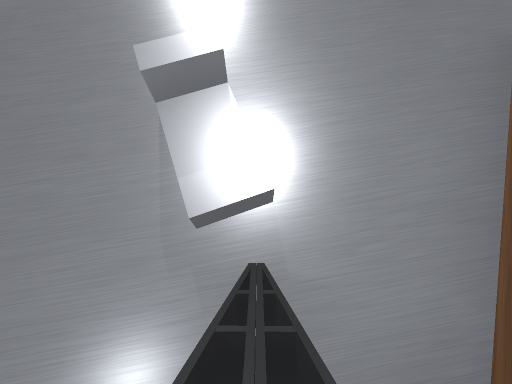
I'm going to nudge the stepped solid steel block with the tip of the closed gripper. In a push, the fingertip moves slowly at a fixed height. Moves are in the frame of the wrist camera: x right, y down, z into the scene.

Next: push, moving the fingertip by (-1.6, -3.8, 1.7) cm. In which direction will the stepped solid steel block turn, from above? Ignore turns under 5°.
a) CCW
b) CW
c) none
c

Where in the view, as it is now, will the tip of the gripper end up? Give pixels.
(225, 187)
